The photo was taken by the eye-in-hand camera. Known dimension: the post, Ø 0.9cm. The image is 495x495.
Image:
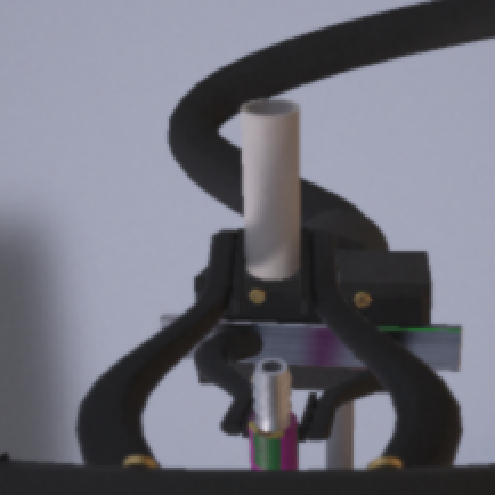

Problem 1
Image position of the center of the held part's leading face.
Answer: x=273, y=266

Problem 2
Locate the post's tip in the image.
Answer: x=271, y=366

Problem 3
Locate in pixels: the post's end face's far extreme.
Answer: x=271, y=357

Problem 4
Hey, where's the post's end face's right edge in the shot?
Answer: x=287, y=366

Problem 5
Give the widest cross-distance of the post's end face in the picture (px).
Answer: 31

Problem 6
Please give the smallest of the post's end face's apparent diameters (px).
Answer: 18

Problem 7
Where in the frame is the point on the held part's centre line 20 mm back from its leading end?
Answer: x=271, y=180

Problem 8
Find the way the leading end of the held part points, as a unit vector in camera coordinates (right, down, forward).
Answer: [0.01, 0.88, 0.47]

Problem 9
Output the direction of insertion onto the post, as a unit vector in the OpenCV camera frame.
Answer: [0.01, 0.90, 0.43]

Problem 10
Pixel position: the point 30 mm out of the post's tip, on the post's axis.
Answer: x=268, y=246

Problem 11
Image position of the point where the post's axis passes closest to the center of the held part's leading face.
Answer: x=269, y=274

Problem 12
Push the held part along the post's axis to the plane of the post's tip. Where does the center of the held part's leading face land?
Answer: x=275, y=357

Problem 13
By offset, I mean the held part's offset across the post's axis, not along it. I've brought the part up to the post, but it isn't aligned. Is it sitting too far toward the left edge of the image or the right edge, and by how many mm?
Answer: The right edge, 1 mm

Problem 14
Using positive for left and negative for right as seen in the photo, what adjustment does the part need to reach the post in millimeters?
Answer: +1 mm

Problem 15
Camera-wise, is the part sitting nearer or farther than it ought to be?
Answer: farther

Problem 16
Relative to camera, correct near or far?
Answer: Near

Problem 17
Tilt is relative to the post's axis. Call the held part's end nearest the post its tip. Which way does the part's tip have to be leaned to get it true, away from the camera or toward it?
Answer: Toward

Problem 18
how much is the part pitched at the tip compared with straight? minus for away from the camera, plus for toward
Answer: -2°
